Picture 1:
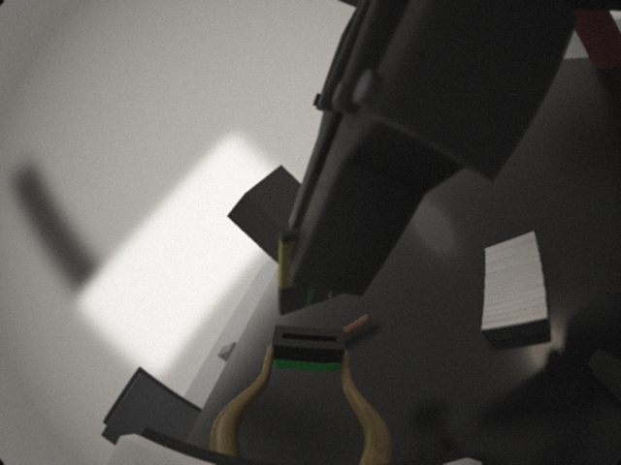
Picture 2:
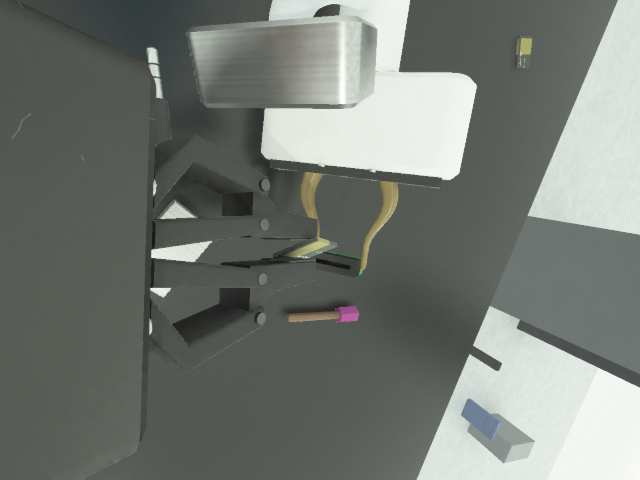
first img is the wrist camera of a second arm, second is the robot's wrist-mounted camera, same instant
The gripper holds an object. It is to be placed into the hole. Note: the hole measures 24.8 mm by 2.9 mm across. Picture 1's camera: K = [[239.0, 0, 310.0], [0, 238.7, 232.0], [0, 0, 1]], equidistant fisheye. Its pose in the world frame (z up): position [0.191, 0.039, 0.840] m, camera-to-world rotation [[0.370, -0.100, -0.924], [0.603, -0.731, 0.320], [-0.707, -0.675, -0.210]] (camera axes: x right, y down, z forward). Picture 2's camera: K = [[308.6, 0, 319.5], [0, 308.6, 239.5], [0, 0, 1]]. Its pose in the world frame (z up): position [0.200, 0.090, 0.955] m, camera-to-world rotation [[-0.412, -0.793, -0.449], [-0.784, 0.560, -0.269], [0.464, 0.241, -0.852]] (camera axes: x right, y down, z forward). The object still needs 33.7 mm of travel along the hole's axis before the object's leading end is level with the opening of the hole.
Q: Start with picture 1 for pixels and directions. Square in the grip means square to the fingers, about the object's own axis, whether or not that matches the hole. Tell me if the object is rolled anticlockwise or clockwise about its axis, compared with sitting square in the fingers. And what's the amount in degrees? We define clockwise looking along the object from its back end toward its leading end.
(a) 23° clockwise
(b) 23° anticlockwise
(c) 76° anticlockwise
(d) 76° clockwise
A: b
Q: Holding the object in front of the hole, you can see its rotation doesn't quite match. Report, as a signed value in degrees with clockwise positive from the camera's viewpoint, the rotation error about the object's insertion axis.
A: -31 degrees
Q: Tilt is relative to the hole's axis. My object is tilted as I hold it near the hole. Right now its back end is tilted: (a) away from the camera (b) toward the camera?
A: b
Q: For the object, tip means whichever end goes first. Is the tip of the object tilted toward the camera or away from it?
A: away
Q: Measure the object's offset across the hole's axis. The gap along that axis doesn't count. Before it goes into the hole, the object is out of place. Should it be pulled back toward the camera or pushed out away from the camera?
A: Pushed out
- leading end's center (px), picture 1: (311, 302)
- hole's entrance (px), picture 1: (309, 337)
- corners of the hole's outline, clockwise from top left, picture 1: (283, 332), (335, 336), (335, 341), (282, 337)
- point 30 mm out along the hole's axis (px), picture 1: (312, 292)
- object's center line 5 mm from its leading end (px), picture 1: (313, 293)
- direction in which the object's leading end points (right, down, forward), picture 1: [-0.10, 0.81, 0.57]
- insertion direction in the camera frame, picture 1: [-0.04, 0.87, 0.50]
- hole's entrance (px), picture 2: (332, 263)
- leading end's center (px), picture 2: (318, 252)
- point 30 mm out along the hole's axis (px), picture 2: (317, 267)
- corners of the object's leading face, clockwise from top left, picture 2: (299, 257), (336, 243), (338, 246), (300, 260)
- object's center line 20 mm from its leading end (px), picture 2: (304, 249)
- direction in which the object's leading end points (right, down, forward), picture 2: [0.36, 0.11, 0.93]
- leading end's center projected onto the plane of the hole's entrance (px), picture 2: (334, 250)
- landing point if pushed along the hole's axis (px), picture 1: (308, 353)
